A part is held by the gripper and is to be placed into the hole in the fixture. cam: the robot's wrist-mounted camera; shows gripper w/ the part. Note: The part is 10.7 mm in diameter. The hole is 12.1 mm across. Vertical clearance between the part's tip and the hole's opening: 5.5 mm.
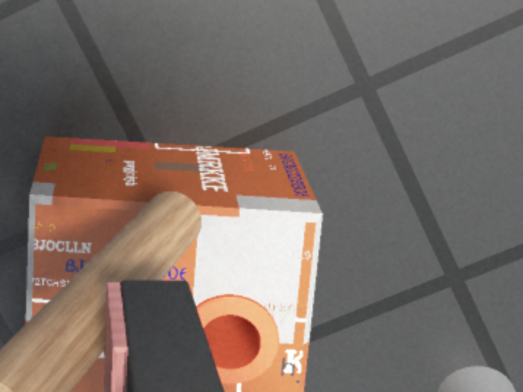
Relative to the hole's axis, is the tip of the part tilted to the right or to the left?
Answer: right
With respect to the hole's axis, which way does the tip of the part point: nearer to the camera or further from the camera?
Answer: further
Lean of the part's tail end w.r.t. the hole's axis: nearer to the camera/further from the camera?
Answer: nearer
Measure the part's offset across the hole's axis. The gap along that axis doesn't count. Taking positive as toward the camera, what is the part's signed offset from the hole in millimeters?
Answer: +30.7 mm
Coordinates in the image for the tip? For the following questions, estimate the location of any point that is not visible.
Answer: x=176, y=215
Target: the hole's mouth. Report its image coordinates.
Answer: x=230, y=342
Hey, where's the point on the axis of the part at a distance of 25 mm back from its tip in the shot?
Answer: x=126, y=271
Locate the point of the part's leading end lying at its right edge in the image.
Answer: x=196, y=216
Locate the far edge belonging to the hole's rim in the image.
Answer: x=234, y=369
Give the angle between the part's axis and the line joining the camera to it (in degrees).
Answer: 30°
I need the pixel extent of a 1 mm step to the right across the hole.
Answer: 5.1
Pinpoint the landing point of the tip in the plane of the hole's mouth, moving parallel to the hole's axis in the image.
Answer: x=175, y=203
